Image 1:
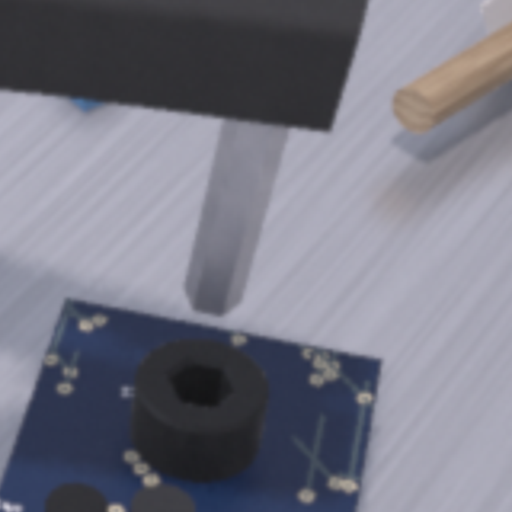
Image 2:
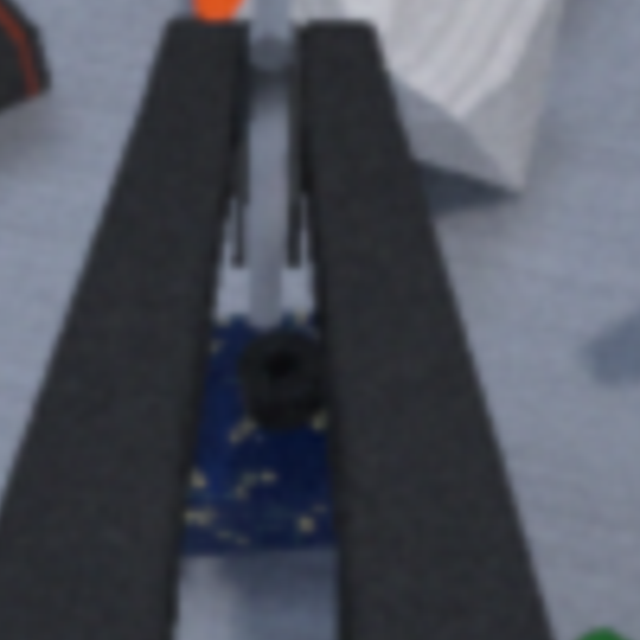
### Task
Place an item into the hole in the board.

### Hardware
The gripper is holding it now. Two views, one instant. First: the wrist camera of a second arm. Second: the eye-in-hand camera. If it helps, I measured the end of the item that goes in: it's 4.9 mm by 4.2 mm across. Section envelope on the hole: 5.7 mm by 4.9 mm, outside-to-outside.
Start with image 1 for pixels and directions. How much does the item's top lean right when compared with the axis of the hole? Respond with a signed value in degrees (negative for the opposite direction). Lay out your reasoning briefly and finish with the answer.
Tip at [211, 297]
10 mm back along its center line: [231, 219]
If it were straight, that would be at [224, 207]
The difference has a component of 8.8 px right
At about 12.96 px/mm, that's 8.8 / 12.96 = 0.7 mm
Its top leans asin(0.7 / 10) = 4° that way, so its tip points left
So: +4
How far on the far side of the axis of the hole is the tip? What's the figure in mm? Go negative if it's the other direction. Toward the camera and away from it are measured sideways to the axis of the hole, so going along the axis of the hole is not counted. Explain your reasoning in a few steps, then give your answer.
Image 1: tip at [211, 297], hole at [201, 381]
Image 2: tip at [264, 317], hole at [279, 362]
Let g be the gap along the axis, d the offset away from image 1's camera, and s the offset to the right in image 1
s ≈ -0.2 mm
In image 1 it looks 7.2 mm out along the axis: 0.7 g + 0.72 d = 7.2
In image 2 it looks -1.1 mm across the axis (right is positive): -1.0 d + 0.05 s = -1.1
Solving: g = 9.2 mm, d = 1.1 mm
So: +1.1
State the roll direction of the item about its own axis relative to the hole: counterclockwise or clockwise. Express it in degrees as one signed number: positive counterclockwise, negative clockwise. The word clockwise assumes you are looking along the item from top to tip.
0
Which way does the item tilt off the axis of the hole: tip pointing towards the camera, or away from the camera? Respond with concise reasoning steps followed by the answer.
If it were straight, the item would be seen about 47° from end-on
It's seen about 40° from end-on
Its top leans 47 - 40 = 7° towards the camera, so its tip points away from the camera
So: away
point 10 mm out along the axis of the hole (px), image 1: [213, 299]
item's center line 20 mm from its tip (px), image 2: [267, 196]
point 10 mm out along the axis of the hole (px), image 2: [272, 310]
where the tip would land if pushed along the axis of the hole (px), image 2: [271, 364]
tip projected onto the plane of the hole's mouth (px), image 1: [200, 372]
